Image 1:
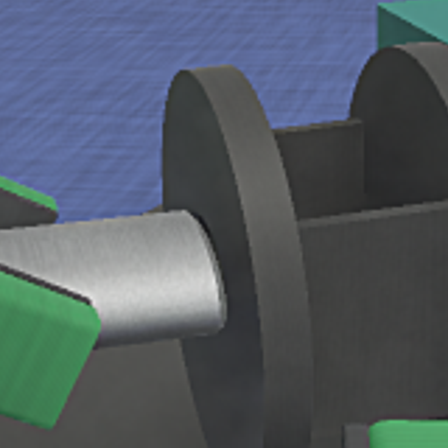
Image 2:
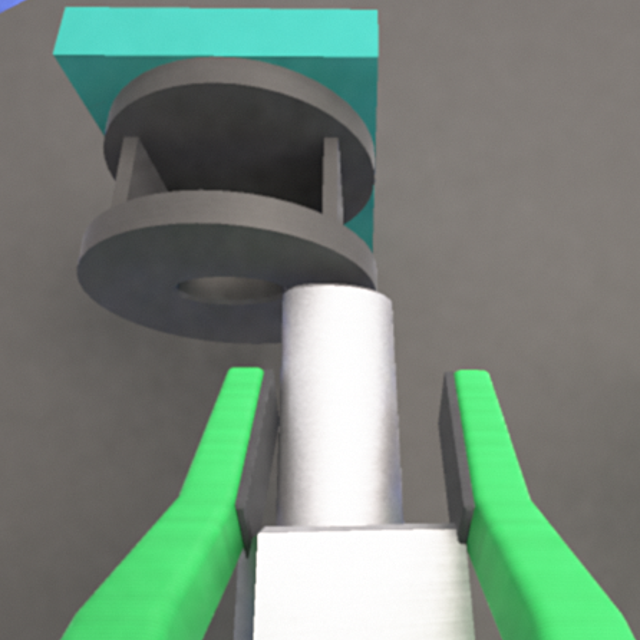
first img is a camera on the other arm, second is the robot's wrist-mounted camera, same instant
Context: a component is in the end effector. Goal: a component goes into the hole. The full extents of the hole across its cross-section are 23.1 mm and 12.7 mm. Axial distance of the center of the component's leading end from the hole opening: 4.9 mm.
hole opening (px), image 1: (205, 264)
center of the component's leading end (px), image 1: (206, 269)
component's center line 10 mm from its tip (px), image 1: (131, 278)
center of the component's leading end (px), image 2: (338, 295)
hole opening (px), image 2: (230, 291)
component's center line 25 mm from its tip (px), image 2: (339, 418)
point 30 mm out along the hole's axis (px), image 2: (218, 430)
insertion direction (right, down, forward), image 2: [-0.02, -0.92, 0.39]
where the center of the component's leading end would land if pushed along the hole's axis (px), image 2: (338, 273)
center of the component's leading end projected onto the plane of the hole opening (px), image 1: (243, 264)
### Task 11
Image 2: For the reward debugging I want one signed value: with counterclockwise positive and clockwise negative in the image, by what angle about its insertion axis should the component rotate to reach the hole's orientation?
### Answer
16°
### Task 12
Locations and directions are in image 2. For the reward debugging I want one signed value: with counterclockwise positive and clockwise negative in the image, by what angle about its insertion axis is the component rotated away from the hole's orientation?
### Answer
-16°
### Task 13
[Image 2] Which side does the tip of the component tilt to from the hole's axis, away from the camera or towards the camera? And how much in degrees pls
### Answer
2° away
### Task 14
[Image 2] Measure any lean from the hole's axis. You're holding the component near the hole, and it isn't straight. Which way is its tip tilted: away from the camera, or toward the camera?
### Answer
away
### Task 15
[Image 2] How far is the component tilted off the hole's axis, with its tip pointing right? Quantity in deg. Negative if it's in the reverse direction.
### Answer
-1
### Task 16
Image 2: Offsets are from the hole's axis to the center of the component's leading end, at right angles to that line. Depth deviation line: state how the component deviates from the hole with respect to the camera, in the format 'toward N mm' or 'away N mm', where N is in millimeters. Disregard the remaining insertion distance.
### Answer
toward 12.1 mm
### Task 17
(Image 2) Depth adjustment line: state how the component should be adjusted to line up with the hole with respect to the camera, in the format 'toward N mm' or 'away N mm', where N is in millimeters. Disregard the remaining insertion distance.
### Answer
away 12.1 mm
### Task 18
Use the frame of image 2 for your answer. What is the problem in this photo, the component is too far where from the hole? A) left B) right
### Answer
B
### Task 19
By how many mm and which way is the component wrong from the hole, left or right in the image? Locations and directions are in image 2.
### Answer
22.1 mm right
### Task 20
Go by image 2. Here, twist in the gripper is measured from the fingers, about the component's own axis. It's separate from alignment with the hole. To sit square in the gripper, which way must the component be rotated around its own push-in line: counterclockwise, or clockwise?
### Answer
It must be rotated counterclockwise, by 16 degrees.
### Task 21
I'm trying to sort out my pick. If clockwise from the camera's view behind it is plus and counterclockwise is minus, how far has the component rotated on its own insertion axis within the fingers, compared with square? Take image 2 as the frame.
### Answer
16°
